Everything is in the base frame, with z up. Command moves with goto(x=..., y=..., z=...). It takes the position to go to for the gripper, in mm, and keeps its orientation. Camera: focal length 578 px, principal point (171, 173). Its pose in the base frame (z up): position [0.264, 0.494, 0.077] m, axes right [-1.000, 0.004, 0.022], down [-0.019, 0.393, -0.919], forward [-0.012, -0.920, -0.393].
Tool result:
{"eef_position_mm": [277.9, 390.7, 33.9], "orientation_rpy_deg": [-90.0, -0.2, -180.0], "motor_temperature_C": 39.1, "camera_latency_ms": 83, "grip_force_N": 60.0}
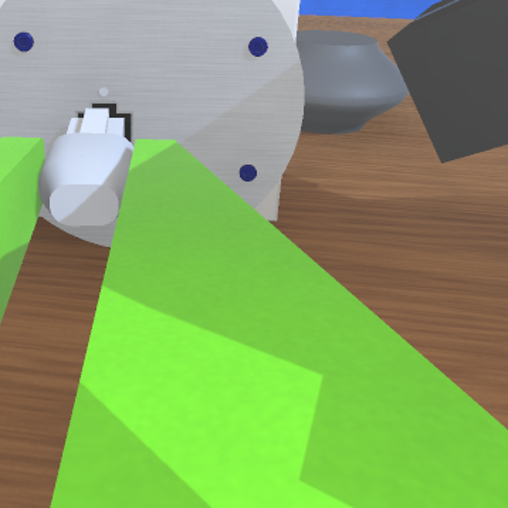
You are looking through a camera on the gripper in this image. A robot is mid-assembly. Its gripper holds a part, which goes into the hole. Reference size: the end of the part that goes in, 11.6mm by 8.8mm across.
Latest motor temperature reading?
39.1 C
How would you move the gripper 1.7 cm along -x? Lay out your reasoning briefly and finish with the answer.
Now at [277.9, 390.7, 33.9]
Move by [-17.0, 0.0, 0.0]
x: 277.9 - 17.0 = 260.9
y: 390.7 + 0.0 = 390.7
z: 33.9 + 0.0 = 33.9
Answer: goto(x=260.9, y=390.7, z=33.9)
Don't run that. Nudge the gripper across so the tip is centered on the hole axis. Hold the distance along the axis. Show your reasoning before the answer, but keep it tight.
Now at [277.9, 390.7, 33.9]
Move by [-1.2, 0.0, 0.1]
x: 277.9 - 1.2 = 276.7
y: 390.7 + 0.0 = 390.7
z: 33.9 + 0.1 = 34.0
Answer: goto(x=276.7, y=390.7, z=34.0)
